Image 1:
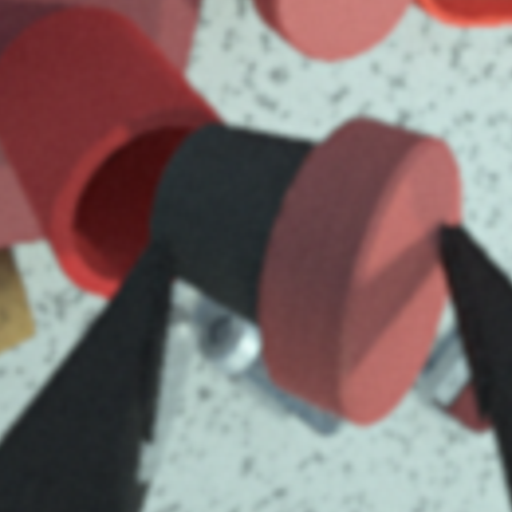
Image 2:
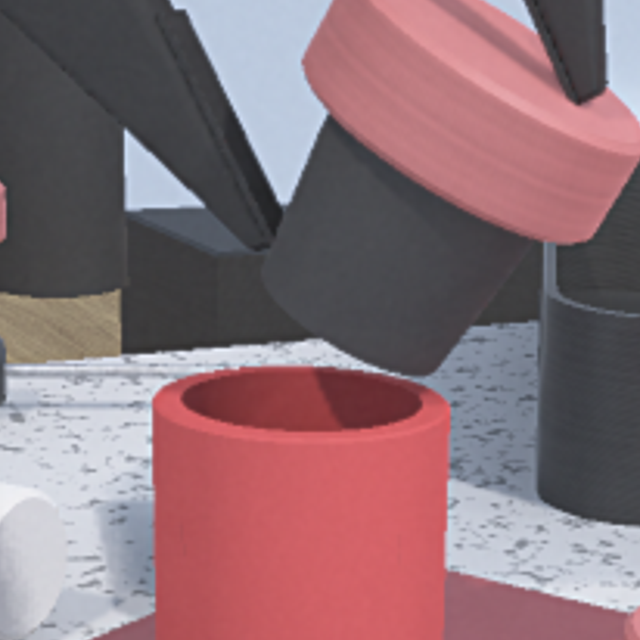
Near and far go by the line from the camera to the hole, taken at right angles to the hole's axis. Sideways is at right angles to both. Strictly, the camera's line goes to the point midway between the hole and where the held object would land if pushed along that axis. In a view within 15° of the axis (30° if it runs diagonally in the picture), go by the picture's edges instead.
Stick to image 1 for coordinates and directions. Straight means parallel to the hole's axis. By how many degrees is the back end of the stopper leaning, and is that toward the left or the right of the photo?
26°, toward the right.

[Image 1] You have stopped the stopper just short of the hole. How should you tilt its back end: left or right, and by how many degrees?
Left, 26°

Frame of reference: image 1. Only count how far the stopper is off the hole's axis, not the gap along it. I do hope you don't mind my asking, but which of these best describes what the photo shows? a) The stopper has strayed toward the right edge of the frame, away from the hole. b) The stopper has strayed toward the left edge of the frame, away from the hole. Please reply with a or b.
a

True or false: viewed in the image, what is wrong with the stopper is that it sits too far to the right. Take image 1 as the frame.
True

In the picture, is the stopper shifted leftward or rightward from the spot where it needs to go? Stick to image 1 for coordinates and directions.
It's shifted rightward.

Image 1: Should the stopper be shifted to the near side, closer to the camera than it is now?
No
